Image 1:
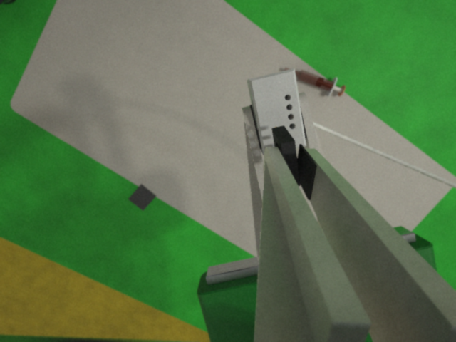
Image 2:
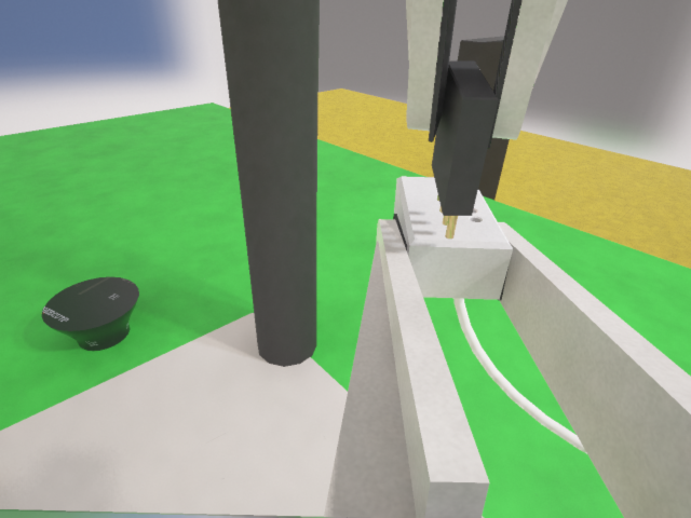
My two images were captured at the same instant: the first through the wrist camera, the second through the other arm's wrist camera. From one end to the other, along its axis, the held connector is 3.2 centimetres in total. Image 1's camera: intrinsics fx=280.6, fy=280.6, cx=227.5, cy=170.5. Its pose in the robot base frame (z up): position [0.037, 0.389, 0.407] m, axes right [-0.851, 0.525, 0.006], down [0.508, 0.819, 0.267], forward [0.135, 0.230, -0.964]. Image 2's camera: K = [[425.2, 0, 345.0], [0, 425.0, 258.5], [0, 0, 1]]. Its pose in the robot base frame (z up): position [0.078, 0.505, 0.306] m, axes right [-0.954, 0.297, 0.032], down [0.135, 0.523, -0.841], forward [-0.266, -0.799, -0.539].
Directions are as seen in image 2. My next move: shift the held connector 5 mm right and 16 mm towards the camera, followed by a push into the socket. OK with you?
No. That move goes the wrong way. Swing the held connector's rear end 8 degrees away from the camera, pivoting on its tip. Move the held connector 5 mm right and 16 mm away from the camera. Then slide it straight in.

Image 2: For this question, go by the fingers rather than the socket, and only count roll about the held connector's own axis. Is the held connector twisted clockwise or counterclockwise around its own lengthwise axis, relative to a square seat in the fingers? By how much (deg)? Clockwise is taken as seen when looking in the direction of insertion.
14 degrees counterclockwise
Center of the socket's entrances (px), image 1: (289, 112)
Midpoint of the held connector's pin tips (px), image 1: (278, 142)
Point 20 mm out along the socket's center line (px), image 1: (298, 115)
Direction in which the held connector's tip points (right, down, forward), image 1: [-0.01, -0.41, 0.91]
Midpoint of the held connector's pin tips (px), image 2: (444, 217)
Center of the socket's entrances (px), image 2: (469, 206)
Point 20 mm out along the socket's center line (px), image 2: (483, 132)
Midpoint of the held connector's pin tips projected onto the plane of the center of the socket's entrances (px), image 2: (442, 229)
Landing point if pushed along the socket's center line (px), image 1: (277, 140)

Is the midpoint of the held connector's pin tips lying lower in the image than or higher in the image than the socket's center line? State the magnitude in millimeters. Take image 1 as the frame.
15 mm lower

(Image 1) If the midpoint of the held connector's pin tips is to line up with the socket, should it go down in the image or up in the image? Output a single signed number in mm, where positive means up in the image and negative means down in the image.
15

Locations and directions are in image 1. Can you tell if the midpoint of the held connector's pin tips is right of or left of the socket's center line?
Left

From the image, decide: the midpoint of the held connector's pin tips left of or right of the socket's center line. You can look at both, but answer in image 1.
Left

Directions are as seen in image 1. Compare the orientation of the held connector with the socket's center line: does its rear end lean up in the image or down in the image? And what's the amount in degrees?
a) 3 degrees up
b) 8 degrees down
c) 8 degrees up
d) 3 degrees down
b
